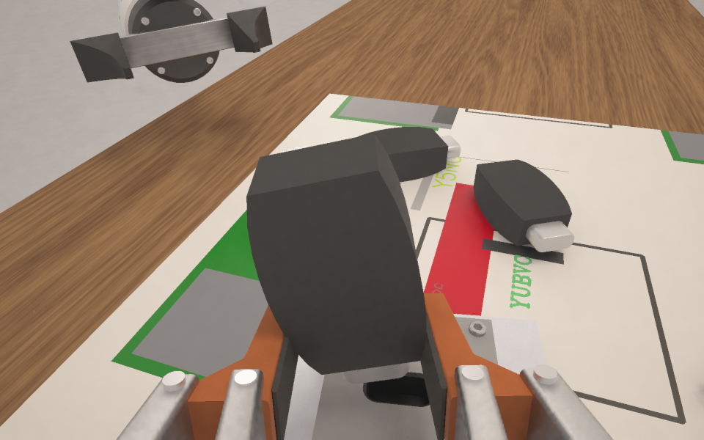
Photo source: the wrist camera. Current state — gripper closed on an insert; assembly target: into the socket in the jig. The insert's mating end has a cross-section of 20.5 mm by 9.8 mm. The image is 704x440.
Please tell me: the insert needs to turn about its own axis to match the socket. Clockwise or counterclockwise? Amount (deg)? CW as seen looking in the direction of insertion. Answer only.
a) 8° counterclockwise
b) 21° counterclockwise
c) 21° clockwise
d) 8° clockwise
d
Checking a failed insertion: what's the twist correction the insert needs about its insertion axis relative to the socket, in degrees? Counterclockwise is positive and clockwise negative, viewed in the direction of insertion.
-8°
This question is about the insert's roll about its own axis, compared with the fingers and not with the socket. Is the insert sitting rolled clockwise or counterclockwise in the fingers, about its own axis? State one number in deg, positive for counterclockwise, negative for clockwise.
0
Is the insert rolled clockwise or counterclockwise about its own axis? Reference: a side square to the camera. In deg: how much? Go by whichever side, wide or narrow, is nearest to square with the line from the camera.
clockwise, 12°
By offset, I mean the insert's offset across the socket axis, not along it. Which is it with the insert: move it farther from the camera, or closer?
Move it farther from the camera, 1.3 mm.
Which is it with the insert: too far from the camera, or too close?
Too close to the camera, 1.3 mm.
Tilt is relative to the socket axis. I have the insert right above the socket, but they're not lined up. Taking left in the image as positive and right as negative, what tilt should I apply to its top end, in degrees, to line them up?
-11°
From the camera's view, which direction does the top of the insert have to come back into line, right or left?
Right
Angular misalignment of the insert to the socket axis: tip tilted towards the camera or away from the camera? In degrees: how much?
0°
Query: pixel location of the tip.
(376, 367)
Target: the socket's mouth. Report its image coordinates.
(399, 387)
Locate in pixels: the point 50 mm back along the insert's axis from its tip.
(337, 239)
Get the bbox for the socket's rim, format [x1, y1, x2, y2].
[366, 371, 432, 403]
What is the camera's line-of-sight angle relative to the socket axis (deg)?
33°
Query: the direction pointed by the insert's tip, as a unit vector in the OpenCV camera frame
[0.22, 0.79, 0.57]
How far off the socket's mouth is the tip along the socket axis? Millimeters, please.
11.3 mm
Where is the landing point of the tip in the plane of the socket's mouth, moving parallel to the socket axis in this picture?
(376, 389)
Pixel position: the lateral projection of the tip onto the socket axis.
(400, 365)
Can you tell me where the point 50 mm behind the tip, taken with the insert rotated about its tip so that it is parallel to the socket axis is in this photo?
(378, 238)
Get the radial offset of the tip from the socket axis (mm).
7.3 mm
